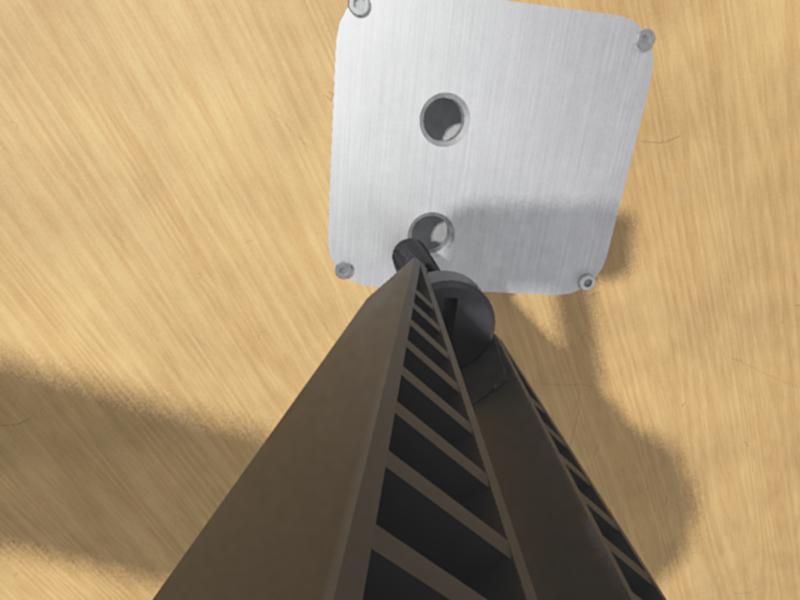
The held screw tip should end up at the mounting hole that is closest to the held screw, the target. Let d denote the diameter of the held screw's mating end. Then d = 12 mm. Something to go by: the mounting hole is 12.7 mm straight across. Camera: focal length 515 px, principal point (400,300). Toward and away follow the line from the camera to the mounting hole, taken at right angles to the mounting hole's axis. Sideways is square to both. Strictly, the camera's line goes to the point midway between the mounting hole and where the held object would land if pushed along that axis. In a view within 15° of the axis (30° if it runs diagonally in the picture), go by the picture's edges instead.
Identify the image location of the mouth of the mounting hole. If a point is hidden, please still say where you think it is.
(431,235)

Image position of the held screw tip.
(409,255)

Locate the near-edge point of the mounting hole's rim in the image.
(422,219)

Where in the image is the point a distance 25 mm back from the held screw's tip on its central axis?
(422,280)

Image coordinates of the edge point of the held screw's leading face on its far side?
(417,269)

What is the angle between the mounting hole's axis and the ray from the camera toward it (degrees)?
18

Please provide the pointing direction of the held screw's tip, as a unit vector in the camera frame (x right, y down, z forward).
[-0.12, -0.37, 0.92]

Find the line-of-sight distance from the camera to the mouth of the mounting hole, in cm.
16.8 cm

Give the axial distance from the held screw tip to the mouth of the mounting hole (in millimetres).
0.2

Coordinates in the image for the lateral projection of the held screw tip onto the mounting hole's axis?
(431,235)

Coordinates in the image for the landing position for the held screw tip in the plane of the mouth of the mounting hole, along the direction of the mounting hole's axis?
(409,254)

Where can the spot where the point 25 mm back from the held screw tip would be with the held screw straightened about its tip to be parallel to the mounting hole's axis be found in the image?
(421,281)

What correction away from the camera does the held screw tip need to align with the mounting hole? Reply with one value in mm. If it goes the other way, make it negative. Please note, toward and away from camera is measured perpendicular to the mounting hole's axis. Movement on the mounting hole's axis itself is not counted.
-2.0

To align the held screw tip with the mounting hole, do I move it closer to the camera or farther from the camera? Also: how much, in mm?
2.0 mm closer

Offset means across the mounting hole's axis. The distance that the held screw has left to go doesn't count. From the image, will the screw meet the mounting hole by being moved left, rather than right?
No

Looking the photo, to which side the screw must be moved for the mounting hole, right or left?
Right
